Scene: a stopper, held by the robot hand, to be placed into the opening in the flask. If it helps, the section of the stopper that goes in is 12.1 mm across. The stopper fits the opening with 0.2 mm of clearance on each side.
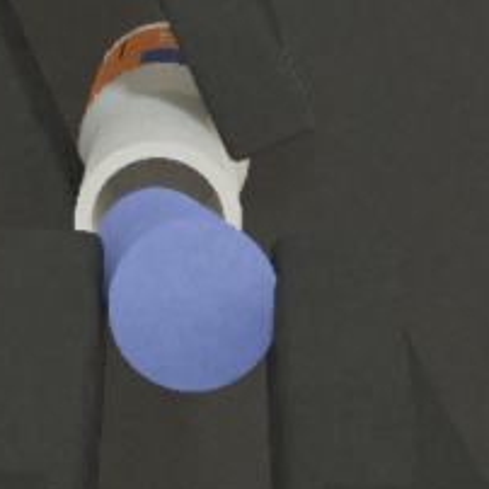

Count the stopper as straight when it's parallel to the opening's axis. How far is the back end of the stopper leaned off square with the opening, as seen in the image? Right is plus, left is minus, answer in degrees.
8°
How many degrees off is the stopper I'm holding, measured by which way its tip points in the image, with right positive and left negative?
-8°
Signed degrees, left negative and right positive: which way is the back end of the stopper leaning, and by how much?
+8°
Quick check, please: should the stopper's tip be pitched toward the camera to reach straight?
Yes
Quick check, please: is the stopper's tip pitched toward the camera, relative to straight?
No
